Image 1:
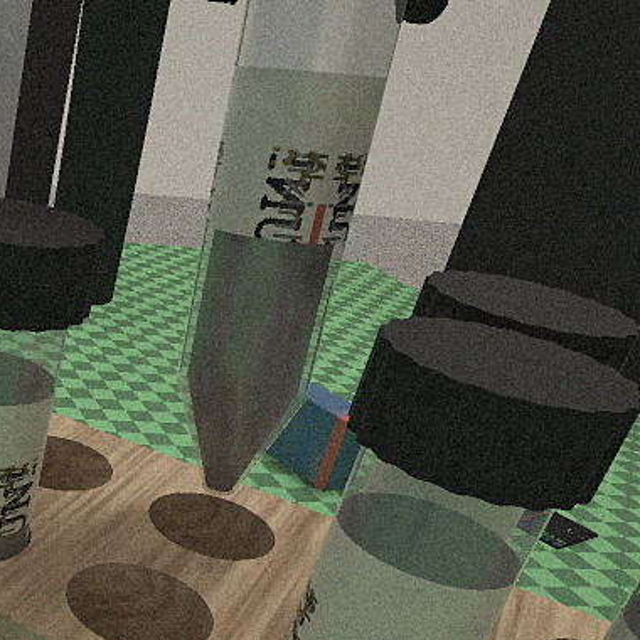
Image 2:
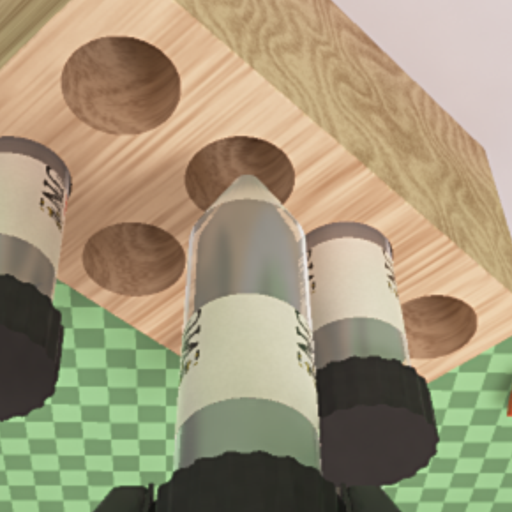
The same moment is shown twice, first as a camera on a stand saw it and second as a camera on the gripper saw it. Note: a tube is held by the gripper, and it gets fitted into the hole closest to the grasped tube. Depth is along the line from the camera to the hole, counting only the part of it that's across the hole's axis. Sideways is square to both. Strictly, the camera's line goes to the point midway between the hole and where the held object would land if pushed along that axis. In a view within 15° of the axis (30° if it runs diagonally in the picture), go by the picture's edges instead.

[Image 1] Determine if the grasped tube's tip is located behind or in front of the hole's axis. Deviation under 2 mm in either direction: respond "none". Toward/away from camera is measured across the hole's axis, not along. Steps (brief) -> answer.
Image 1: leading end at [218, 489], hole at [211, 524]
Image 2: leading end at [247, 185], hole at [239, 180]
Let g be the gap along the axis, d the offset away from image 1's camera, and s the offset to the right in image 1
s ≈ -0.8 mm
In image 1 it looks 7.9 mm out along the axis: 0.88 g + 0.47 d = 7.9
In image 2 it looks 1.4 mm out along the axis: 0.64 g - 0.62 d + 0.45 s = 1.4
Solving: g = 6.8 mm, d = 4.1 mm
Answer: Behind
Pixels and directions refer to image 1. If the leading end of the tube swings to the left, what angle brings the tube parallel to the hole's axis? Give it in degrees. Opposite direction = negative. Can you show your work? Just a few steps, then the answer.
Leading end at [218, 489]
50 mm back along its center line: [267, 261]
If it were straight, that would be at [286, 268]
The difference has a component of 19.6 px to the left
At about 5.26 px/mm, that's 19.6 / 5.26 = 3.7 mm
Its back end leans asin(3.7 / 50) = 4° that way, so its leading end points to the right
Answer: +4
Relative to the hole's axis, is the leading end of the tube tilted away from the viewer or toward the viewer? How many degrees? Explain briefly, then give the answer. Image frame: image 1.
Leading end at [218, 489]
50 mm back along its center line: [267, 261]
If it were straight, that would be at [286, 268]
The difference has a component of 3.5 px away from the viewer
At about 1.18 px/mm, that's 3.5 / 1.18 = 3.0 mm
Its back end leans asin(3.0 / 50) = 3° that way, so its leading end points toward the viewer
Answer: Toward, 3°
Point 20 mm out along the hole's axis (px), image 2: [241, 233]
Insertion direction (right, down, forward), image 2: [-0.03, -0.70, 0.71]
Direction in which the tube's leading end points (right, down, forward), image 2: [0.00, -0.63, 0.77]
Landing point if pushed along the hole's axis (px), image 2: [246, 168]
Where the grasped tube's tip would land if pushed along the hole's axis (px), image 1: [210, 515]
